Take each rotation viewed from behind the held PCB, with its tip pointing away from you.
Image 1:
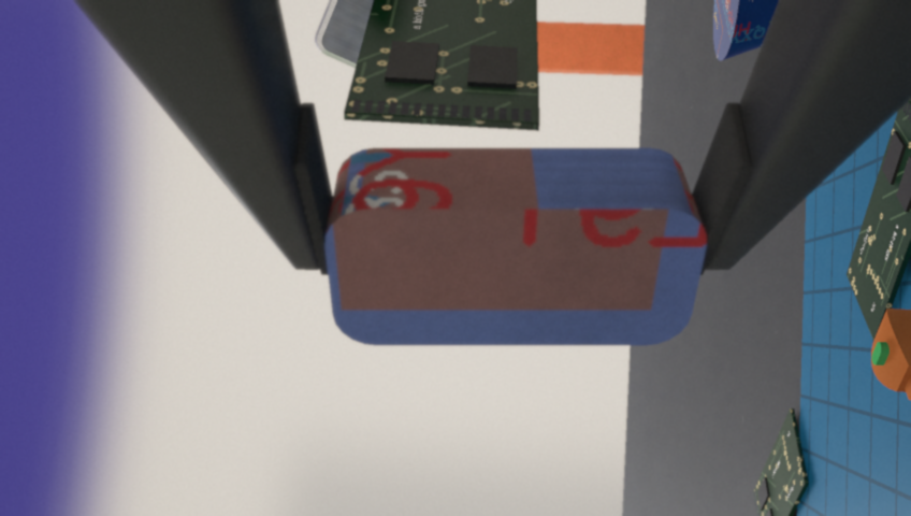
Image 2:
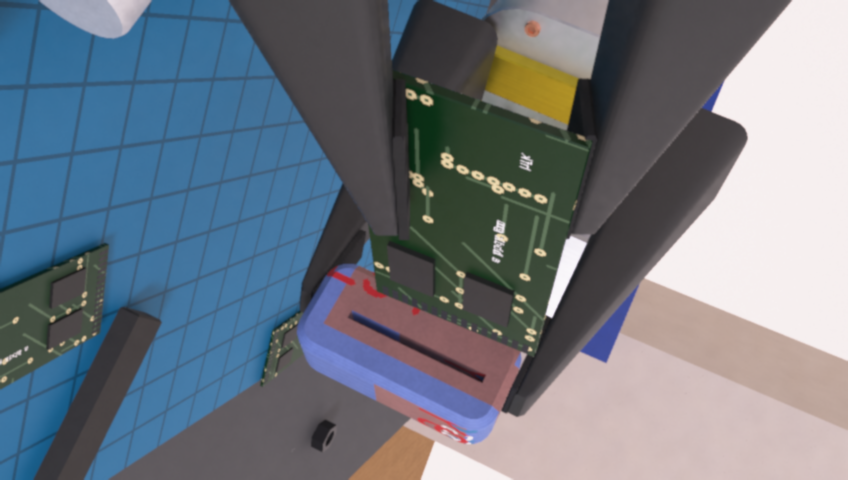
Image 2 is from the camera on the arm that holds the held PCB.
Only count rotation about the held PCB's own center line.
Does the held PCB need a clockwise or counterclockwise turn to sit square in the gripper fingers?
Counterclockwise
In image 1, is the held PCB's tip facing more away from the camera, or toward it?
Toward
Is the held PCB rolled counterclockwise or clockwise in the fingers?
Clockwise
